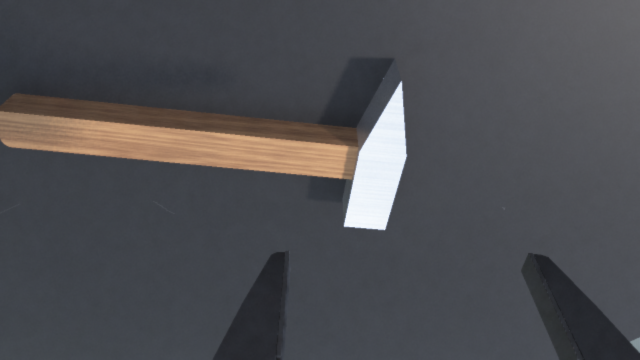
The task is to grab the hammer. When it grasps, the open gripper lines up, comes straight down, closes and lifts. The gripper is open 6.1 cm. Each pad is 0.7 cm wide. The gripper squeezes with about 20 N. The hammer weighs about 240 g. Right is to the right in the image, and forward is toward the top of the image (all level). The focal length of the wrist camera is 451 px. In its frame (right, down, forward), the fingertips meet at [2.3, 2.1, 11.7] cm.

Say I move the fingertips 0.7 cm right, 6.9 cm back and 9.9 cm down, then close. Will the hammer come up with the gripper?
Yes.

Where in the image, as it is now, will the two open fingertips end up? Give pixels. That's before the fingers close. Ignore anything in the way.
[320, 203] and [436, 204]

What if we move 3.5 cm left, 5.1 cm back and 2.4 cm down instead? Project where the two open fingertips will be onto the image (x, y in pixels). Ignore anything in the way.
[205, 301] and [369, 302]

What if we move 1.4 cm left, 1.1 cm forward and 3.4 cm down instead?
[249, 151] and [450, 152]

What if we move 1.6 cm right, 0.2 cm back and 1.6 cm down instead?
[348, 223] and [558, 225]

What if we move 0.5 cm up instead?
[288, 275] and [531, 277]
